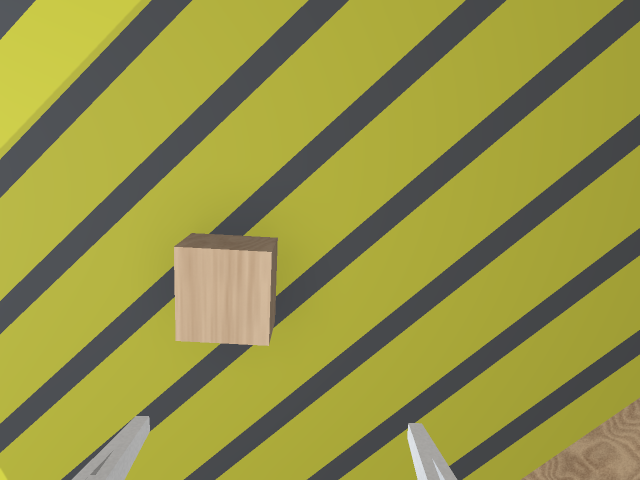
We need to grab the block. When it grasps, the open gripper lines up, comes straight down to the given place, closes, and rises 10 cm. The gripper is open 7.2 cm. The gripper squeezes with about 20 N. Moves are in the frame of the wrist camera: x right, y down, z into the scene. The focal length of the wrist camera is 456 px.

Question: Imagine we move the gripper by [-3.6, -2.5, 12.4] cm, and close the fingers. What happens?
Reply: It's held firmly, and lifts cleanly.

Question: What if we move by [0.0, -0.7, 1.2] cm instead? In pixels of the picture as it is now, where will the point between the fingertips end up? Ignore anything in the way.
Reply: [282, 388]

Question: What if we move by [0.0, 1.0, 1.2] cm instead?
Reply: [282, 444]

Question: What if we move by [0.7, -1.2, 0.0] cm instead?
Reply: [305, 382]

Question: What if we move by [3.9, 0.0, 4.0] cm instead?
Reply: [395, 382]

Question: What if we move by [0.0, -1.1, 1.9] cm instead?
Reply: [284, 367]

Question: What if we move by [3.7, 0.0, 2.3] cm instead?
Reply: [397, 397]

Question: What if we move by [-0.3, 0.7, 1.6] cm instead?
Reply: [272, 428]

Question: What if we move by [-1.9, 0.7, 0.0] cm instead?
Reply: [209, 452]
